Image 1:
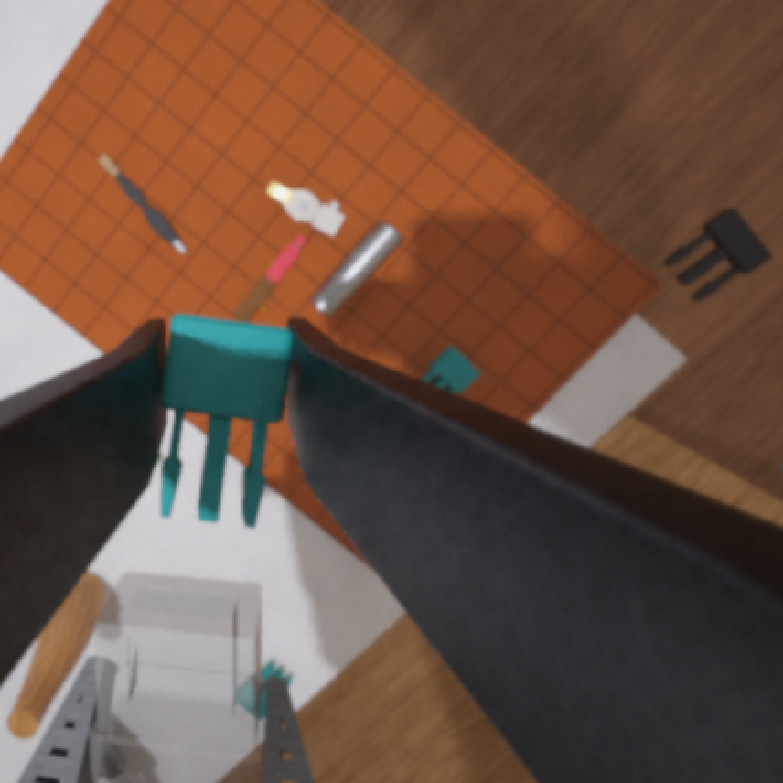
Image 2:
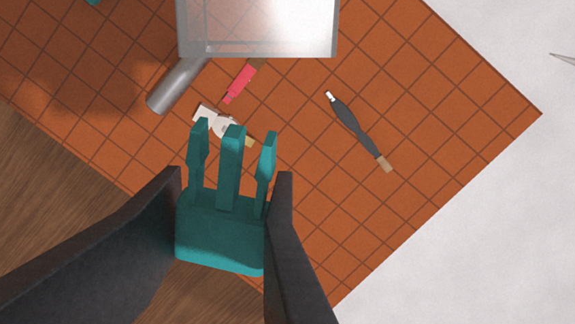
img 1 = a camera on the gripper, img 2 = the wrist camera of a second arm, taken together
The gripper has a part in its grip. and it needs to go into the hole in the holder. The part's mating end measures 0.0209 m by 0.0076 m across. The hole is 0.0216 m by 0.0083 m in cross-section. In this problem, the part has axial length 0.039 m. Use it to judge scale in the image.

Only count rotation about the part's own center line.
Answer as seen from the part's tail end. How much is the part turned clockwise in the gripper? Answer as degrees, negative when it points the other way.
-4
